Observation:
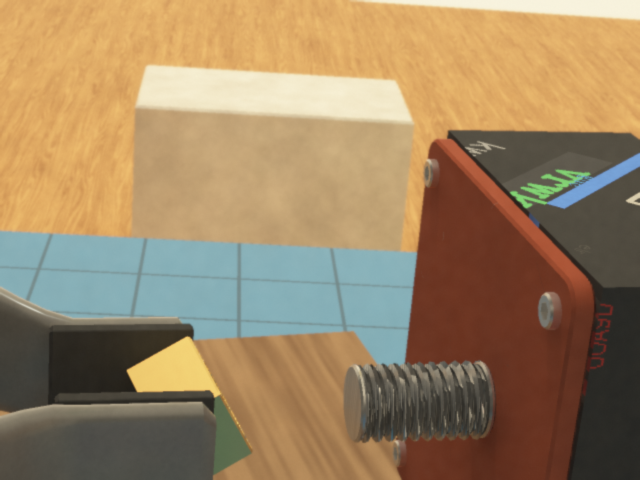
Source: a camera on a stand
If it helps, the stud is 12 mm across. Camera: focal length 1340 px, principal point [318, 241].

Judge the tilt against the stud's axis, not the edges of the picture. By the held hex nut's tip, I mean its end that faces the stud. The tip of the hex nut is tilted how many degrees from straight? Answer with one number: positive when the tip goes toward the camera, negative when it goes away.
+9°
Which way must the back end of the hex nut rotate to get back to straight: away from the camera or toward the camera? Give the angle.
Toward the camera, 9°
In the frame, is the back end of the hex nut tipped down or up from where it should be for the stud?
down
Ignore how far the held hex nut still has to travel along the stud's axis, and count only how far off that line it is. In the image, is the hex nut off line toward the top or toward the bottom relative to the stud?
Toward the top
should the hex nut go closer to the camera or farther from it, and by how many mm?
closer to the camera, 4.2 mm
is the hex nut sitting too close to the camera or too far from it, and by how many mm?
too far from the camera, 4.2 mm
